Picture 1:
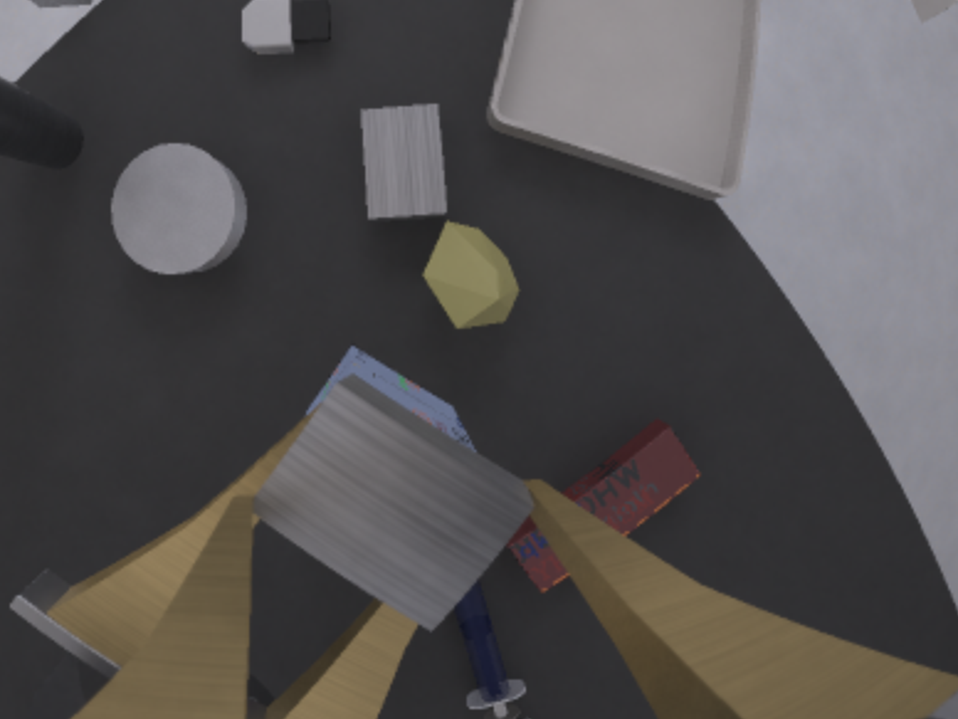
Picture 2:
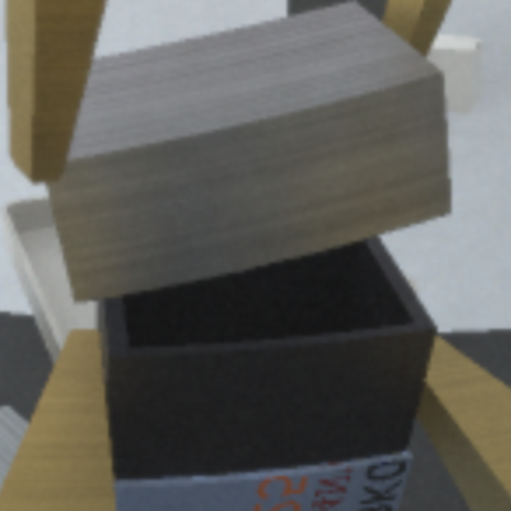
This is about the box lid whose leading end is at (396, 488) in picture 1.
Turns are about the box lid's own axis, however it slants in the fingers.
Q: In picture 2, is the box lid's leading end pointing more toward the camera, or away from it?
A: Away
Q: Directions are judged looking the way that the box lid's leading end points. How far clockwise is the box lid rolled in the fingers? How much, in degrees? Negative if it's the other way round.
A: +33.4
